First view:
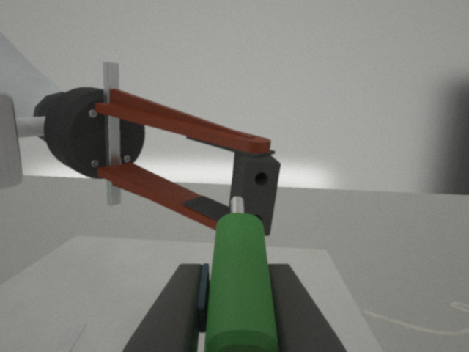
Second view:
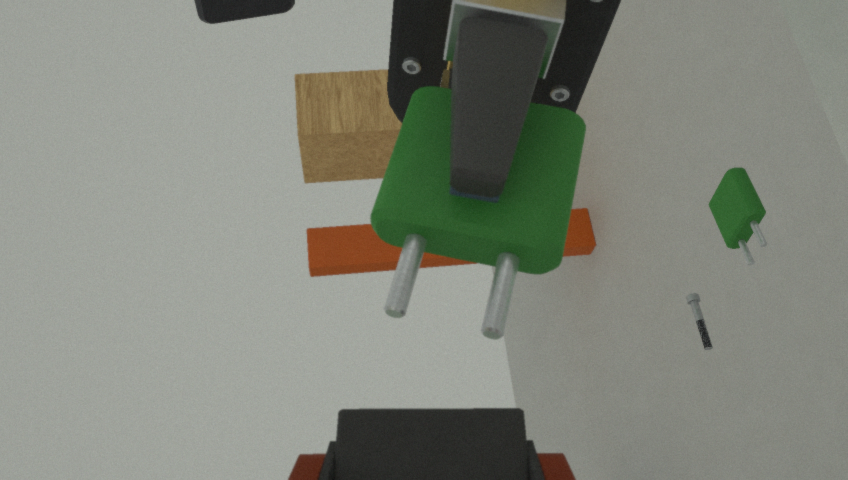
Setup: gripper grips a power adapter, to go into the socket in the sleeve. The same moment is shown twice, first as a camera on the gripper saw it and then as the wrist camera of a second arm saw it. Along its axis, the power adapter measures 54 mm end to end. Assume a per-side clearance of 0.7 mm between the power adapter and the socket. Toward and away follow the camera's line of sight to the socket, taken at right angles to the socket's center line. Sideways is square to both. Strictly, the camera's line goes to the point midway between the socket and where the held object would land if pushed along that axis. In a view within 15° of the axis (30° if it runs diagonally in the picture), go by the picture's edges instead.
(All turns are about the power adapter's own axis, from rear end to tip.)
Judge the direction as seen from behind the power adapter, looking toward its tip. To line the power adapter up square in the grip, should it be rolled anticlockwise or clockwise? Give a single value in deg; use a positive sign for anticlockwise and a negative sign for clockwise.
7
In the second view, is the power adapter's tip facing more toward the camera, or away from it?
Toward
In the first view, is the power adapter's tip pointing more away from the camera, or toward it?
Away
